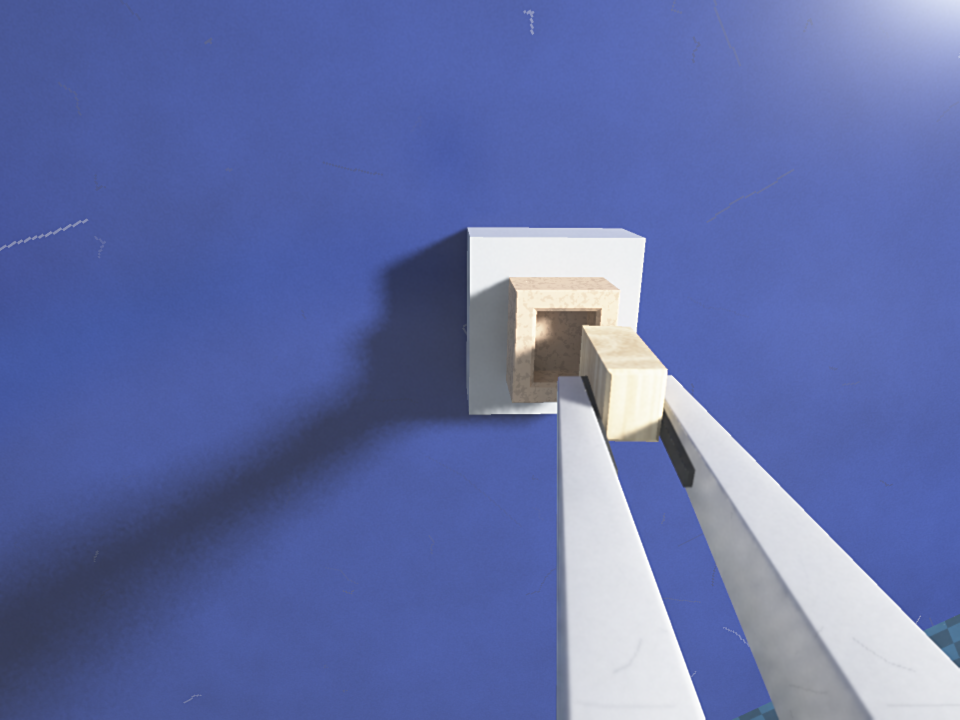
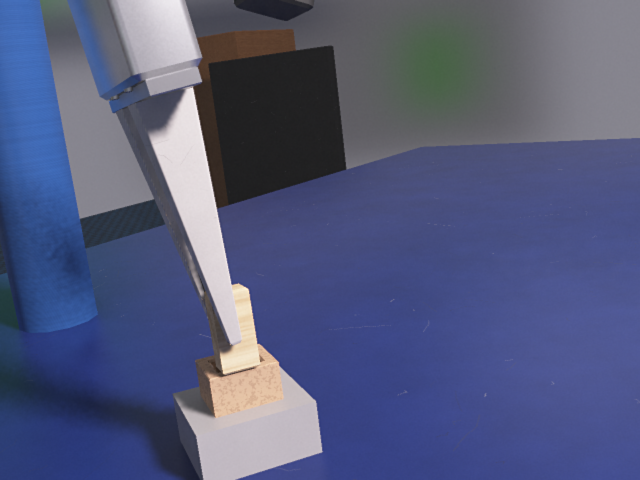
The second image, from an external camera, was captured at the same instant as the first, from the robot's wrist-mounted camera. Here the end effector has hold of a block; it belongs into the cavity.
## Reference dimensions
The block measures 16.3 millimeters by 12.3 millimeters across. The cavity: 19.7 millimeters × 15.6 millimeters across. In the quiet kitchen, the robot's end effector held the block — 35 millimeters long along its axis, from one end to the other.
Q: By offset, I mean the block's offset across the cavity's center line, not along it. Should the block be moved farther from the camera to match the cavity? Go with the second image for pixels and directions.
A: Yes
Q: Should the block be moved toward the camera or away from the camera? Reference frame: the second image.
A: away from the camera
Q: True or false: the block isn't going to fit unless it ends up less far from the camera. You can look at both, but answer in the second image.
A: False
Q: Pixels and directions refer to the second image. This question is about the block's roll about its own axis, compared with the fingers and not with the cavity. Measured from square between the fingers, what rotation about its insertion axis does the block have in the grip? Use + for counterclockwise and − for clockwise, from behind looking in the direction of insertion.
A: -2°
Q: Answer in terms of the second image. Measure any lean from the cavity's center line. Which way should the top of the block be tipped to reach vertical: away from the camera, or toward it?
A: toward
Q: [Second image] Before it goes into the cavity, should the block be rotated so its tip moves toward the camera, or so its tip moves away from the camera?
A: It should be rotated so its tip moves away from the camera.
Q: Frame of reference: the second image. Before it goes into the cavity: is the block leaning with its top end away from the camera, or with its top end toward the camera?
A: away
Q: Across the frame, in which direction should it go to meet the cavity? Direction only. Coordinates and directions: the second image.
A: left
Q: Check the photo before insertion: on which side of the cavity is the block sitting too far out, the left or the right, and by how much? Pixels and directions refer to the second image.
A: The right, 1 mm
